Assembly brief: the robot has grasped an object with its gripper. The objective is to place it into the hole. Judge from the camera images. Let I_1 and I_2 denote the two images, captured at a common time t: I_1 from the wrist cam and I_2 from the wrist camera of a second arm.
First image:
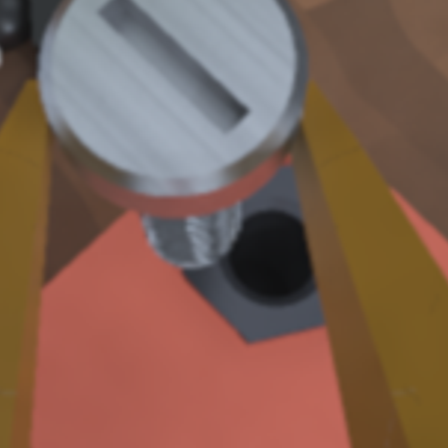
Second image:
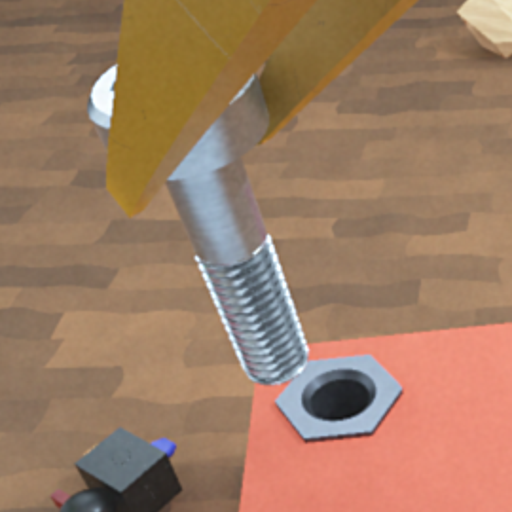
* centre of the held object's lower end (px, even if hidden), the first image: x=190, y=221
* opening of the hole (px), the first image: x=274, y=250
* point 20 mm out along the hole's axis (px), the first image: x=287, y=223
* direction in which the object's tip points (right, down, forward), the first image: [0.08, 0.31, 0.95]
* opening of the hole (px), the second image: x=338, y=394
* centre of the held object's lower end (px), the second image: x=277, y=363
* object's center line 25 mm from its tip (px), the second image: x=247, y=285
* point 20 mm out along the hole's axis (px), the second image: x=326, y=338
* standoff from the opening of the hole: 24 mm
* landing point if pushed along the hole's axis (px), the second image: x=296, y=431
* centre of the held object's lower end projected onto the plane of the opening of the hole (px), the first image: x=183, y=254
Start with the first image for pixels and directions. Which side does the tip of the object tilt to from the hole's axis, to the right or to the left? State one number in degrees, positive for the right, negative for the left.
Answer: 4.7
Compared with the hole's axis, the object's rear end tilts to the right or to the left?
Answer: left
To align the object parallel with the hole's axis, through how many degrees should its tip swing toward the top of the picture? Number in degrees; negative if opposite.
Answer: -0.2
